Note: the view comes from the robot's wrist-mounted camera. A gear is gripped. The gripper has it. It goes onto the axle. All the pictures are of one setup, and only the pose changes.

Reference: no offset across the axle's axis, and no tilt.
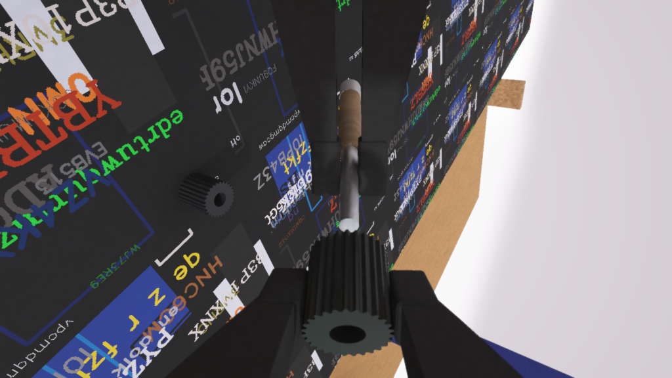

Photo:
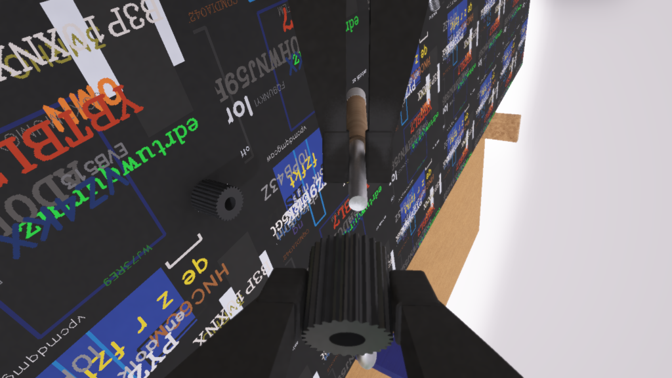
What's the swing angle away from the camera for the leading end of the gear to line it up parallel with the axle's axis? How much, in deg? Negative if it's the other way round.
11

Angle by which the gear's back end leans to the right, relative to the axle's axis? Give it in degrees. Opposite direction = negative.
-1

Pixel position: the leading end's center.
(348, 255)

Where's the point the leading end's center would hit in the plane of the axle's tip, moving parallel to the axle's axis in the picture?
(349, 203)

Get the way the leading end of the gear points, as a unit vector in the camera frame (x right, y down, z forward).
[0.04, -0.73, 0.68]

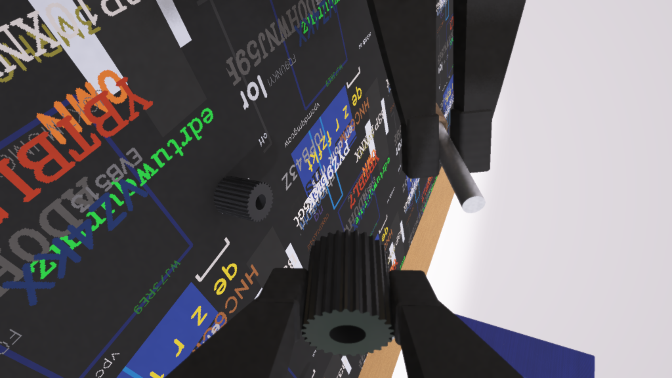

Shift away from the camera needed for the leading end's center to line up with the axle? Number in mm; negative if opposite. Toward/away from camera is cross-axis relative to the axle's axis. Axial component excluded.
-2.3

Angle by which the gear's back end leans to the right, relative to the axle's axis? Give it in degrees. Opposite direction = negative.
-6

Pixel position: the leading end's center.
(348, 255)

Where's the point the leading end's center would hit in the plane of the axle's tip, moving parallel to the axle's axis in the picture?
(347, 246)

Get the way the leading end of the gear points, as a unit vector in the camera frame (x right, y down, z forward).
[0.03, -0.65, 0.76]

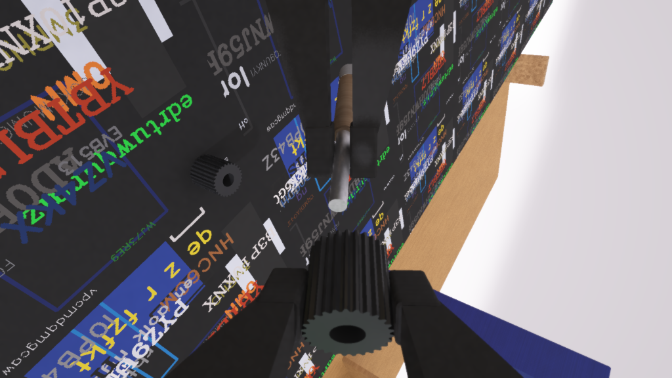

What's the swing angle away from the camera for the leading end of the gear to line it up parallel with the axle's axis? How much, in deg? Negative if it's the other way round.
-3

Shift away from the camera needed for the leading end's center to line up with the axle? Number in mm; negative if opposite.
3.0

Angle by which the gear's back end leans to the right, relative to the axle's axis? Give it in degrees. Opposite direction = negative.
2

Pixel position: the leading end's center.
(348, 255)

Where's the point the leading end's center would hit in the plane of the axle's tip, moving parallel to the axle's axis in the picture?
(351, 199)

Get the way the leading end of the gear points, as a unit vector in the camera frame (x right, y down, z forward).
[0.03, -0.65, 0.76]

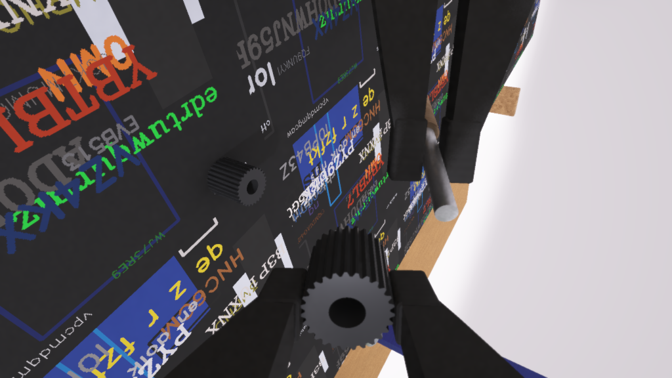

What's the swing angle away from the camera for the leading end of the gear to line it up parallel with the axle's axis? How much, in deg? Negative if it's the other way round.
-20

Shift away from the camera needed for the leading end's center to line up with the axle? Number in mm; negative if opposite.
-9.7

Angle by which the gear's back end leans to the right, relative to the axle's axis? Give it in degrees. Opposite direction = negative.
3

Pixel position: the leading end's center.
(348, 259)

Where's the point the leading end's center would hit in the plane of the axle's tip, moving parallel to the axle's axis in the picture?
(348, 249)

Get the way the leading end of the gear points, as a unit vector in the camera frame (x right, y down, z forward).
[0.04, -0.35, 0.94]

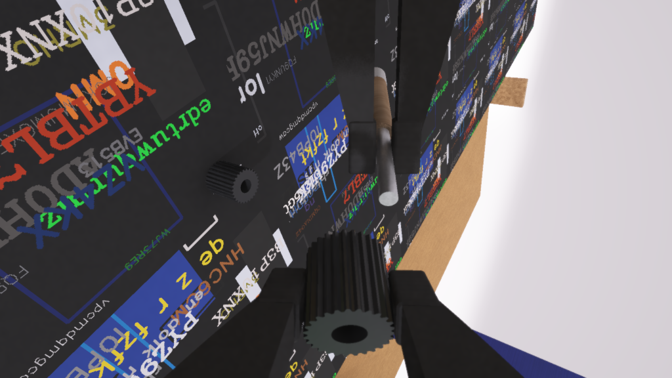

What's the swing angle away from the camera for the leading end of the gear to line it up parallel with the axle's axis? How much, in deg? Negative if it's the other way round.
0

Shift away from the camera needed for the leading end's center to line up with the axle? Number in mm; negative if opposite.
-0.1

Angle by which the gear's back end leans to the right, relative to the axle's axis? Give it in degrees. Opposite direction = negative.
3

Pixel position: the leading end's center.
(345, 255)

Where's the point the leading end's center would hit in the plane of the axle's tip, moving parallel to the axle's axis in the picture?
(346, 201)

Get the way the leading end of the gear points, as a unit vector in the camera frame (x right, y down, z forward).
[-0.02, -0.65, 0.76]

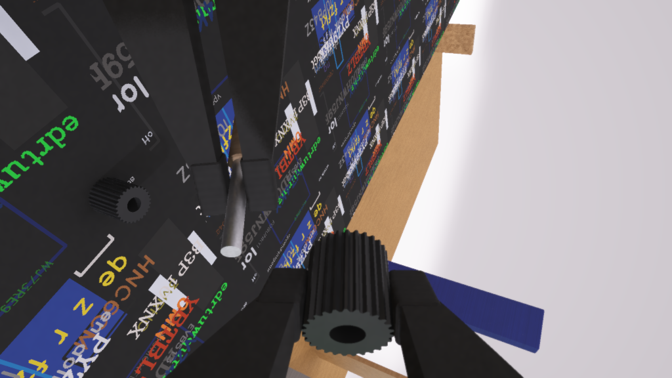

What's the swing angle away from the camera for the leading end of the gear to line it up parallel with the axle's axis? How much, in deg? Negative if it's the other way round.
-6

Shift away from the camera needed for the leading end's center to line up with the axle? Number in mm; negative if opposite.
9.6

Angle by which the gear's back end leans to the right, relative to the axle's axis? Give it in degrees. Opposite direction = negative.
-8

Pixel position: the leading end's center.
(348, 255)

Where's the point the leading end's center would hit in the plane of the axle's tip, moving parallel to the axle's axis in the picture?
(344, 229)

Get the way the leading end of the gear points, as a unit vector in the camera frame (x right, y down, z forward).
[0.03, -0.65, 0.76]

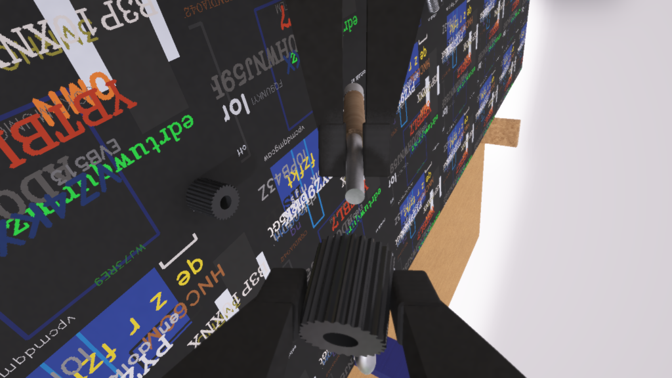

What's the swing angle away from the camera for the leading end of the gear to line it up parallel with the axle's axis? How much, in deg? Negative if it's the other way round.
14

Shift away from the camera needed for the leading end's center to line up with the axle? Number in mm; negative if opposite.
-4.2

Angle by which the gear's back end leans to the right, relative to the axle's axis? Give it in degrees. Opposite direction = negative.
-9

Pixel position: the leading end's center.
(355, 255)

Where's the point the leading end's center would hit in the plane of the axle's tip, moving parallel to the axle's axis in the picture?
(355, 208)

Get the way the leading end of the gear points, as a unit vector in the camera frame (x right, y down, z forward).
[0.19, -0.74, 0.64]
